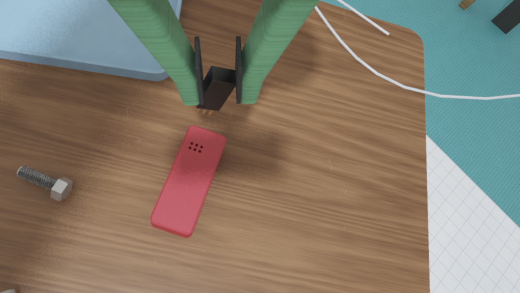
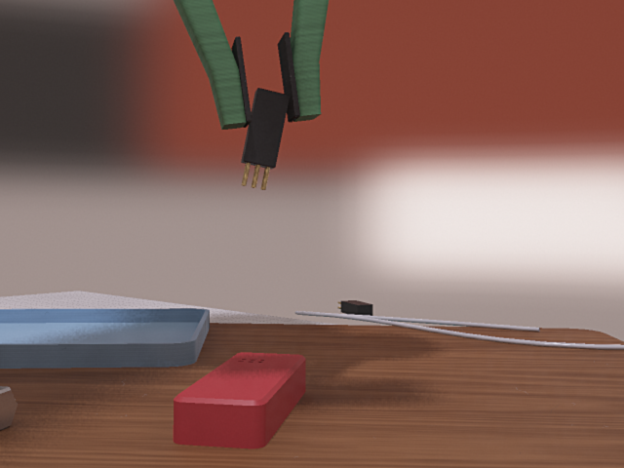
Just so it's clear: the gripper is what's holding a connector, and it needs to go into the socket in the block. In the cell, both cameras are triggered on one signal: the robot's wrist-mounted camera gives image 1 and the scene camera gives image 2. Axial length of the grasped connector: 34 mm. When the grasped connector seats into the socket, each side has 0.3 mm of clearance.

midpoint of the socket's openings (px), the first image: (195, 147)
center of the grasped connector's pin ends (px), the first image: (203, 110)
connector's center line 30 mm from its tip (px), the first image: (221, 79)
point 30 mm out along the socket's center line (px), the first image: (199, 127)
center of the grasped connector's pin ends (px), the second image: (253, 187)
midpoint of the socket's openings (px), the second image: (251, 360)
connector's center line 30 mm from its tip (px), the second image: (270, 104)
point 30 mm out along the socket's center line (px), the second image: (252, 277)
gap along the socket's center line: 62.2 mm
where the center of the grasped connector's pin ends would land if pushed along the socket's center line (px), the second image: (252, 363)
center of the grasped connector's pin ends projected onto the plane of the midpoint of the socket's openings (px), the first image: (195, 154)
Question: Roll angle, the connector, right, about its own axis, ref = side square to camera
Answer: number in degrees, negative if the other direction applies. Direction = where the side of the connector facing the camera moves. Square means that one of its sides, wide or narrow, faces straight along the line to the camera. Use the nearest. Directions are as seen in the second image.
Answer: 6
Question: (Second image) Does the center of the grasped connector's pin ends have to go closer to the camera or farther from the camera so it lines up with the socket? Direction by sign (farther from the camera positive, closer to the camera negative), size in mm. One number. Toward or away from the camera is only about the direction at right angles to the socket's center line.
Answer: 5.4
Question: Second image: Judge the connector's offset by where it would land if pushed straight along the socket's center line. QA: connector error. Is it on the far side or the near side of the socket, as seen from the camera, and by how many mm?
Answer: Near side, 5.4 mm
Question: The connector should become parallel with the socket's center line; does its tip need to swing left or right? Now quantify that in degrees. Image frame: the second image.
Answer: right, 11°
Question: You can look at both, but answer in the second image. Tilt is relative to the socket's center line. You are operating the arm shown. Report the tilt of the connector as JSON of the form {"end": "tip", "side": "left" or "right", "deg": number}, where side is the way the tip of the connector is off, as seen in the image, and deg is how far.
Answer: {"end": "tip", "side": "left", "deg": 11}
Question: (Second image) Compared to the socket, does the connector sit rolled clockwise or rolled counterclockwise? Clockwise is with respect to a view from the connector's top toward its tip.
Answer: counterclockwise
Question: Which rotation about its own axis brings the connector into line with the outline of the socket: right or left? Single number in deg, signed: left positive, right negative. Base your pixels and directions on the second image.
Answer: 21
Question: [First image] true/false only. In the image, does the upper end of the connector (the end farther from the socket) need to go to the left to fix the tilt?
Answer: true
